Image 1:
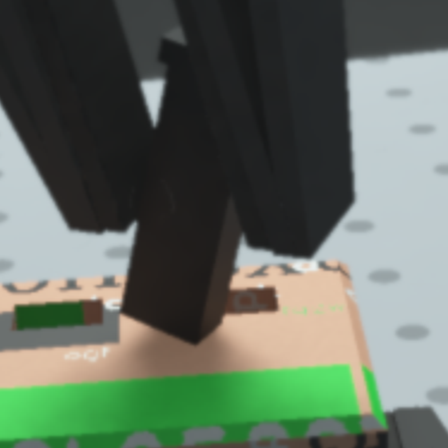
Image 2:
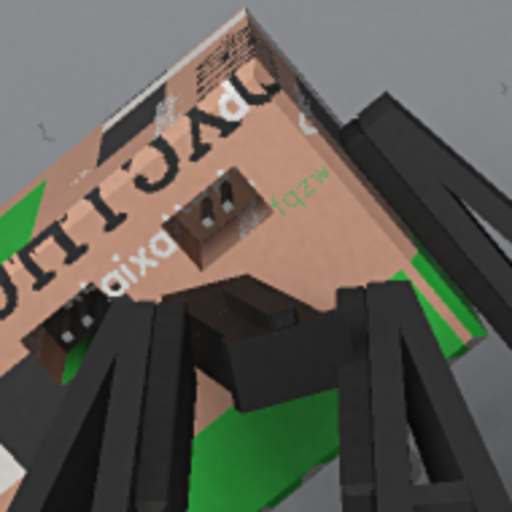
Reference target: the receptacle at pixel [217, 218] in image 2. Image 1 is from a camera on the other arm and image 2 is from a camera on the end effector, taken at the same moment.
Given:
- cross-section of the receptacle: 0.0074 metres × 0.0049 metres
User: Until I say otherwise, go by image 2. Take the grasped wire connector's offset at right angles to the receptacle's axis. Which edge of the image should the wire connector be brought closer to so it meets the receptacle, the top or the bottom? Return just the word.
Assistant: top
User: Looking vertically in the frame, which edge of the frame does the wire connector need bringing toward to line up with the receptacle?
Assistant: The top edge
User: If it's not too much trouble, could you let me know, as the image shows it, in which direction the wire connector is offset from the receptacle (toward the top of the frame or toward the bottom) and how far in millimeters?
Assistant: Toward the bottom of the frame, 7.1 mm
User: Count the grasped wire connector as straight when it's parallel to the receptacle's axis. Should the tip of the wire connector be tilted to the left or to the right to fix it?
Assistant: The tip should be tilted to the right.
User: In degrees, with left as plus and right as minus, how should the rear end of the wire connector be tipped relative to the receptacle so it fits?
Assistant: +14°
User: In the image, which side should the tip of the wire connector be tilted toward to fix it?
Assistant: Right
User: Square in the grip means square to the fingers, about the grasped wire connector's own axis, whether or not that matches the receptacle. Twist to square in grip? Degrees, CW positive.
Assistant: +7°
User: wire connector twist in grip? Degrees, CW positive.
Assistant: -7°
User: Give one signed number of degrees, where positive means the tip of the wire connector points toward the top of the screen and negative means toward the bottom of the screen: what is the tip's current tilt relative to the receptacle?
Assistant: -6
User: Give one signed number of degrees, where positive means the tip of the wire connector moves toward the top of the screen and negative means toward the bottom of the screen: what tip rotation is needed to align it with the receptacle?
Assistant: 6
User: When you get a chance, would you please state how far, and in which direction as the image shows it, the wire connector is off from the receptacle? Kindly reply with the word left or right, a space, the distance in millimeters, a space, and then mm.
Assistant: left 0.9 mm
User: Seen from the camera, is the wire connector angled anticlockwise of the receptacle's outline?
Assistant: No
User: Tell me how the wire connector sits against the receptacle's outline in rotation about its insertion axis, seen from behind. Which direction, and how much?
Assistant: Clockwise, 29 degrees
